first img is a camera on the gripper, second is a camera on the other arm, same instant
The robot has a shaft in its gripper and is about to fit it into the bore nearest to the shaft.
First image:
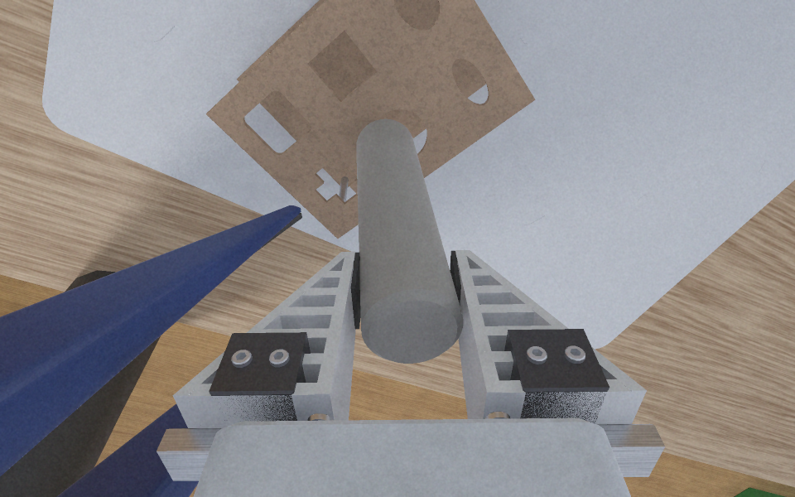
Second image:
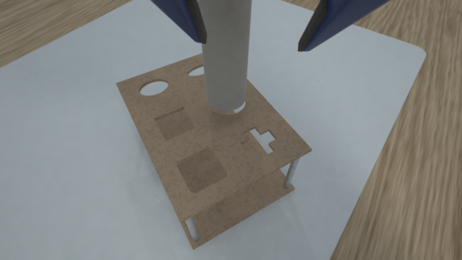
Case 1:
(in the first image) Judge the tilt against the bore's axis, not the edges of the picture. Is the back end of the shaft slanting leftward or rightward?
It slants rightward.
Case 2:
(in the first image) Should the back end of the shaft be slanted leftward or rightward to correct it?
It should be slanted leftward.
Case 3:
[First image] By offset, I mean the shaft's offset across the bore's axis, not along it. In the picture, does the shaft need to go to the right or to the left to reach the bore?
It needs to go to the right.
